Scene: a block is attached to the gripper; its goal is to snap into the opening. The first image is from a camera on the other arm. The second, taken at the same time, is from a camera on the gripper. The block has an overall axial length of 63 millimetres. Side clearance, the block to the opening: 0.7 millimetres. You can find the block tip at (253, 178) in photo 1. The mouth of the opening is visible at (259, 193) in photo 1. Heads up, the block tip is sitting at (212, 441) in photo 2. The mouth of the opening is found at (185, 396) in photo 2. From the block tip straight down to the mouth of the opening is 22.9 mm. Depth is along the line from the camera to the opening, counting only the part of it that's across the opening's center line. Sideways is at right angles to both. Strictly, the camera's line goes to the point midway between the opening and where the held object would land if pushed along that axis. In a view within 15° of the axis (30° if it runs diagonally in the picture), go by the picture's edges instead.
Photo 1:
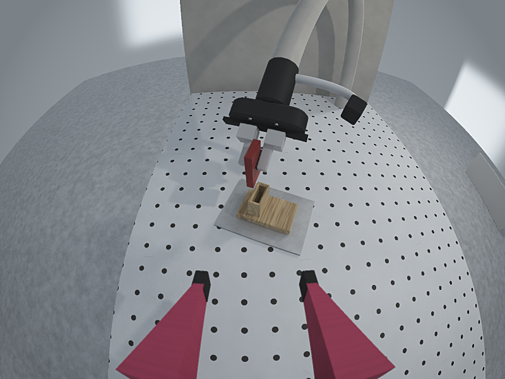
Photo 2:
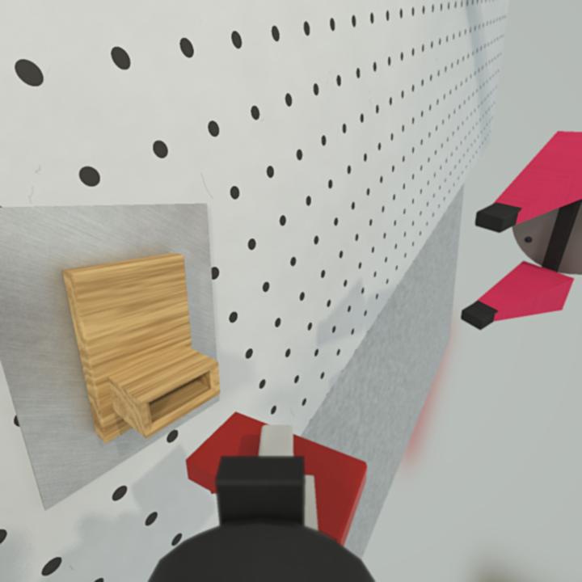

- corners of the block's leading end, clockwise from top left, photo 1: (254, 170), (259, 171), (252, 188), (247, 186)
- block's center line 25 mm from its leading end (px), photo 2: (260, 463)
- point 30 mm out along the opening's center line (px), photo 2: (228, 424)
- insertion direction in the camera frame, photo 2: [-0.79, -0.19, 0.58]
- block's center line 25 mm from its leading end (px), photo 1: (253, 168)
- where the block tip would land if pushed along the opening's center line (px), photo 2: (180, 419)
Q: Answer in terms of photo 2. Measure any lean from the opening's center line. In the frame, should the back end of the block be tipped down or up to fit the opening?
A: down
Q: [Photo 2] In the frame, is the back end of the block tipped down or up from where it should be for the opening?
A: up
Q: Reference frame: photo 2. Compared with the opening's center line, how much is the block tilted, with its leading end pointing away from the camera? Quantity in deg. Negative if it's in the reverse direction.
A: -5.0
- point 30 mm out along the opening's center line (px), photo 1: (260, 179)
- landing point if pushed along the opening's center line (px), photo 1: (253, 189)
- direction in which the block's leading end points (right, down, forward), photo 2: [-0.88, -0.14, 0.45]
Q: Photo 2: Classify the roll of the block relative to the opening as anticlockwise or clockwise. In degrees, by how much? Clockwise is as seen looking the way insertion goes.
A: 1.3 degrees anticlockwise
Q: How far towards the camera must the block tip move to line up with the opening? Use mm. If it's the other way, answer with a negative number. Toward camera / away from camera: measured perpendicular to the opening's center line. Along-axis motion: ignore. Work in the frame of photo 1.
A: +7
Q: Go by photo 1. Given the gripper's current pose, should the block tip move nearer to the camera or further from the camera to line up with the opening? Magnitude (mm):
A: 7 mm nearer
